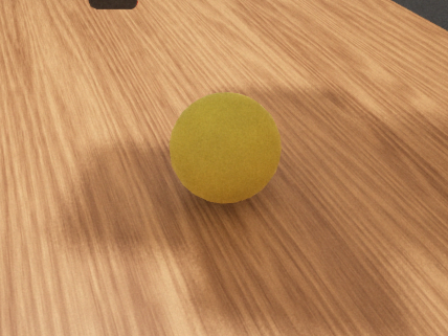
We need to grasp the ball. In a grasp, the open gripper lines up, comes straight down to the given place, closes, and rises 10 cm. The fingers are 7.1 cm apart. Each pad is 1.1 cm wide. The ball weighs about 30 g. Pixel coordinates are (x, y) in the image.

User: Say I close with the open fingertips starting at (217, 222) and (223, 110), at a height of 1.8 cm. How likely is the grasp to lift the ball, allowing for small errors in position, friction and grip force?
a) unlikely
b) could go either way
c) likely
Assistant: c
